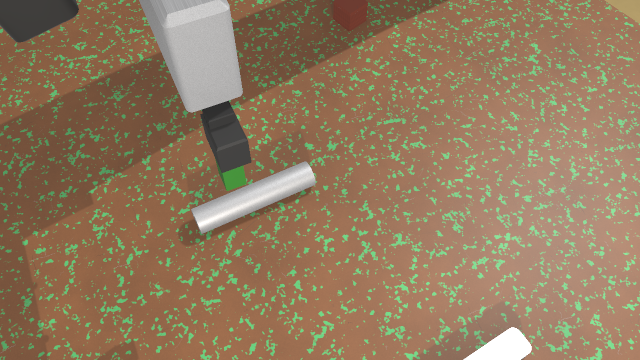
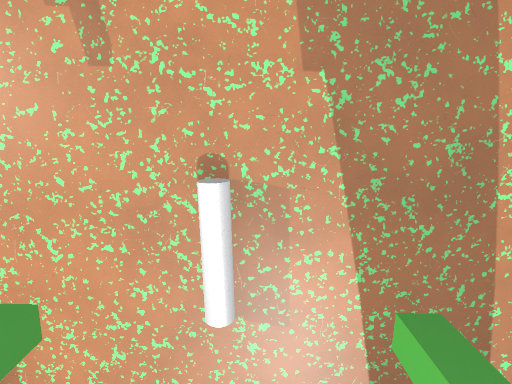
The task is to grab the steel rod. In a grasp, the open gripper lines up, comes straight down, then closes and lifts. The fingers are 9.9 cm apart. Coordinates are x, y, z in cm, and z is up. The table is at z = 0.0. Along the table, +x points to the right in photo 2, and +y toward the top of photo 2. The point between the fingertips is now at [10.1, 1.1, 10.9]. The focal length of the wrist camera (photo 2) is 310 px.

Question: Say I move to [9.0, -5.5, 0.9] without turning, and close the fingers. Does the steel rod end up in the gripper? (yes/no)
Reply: yes
